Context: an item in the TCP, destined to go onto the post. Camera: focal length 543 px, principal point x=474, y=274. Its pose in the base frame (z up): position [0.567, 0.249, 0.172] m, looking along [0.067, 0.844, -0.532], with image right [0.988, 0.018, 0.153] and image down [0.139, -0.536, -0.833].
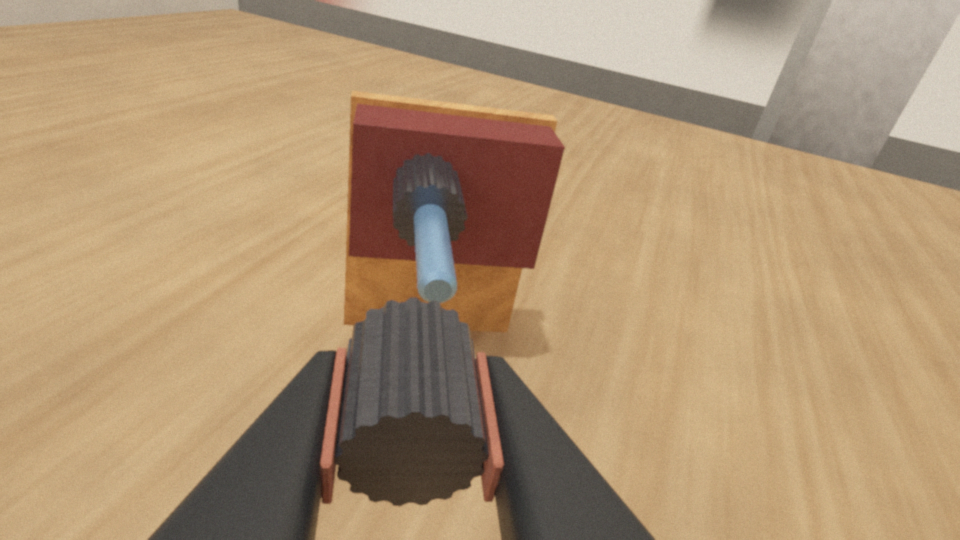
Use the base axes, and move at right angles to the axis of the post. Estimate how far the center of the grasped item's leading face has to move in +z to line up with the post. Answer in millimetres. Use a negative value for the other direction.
-8.5
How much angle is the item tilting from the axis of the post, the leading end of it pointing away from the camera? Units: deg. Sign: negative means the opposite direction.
-2
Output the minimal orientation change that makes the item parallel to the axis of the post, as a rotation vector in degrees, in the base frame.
[-3, 0, 1]
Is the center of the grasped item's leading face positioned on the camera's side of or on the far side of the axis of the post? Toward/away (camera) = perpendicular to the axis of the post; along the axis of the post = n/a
Camera's side
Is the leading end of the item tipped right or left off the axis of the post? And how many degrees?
Right, 1°
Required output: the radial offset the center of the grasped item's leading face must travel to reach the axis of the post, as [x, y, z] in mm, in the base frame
[7.1, 1.0, -8.5]
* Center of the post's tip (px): x=437, y=290
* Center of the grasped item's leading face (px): x=411, y=345
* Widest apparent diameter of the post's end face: 28 px
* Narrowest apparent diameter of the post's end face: 23 px
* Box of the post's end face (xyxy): [423, 279, 451, 302]
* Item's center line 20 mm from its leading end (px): x=412, y=447
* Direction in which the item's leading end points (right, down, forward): [-0.10, -0.59, 0.80]
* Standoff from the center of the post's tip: 28.5 mm
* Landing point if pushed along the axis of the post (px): x=408, y=255
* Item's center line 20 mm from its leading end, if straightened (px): x=414, y=443
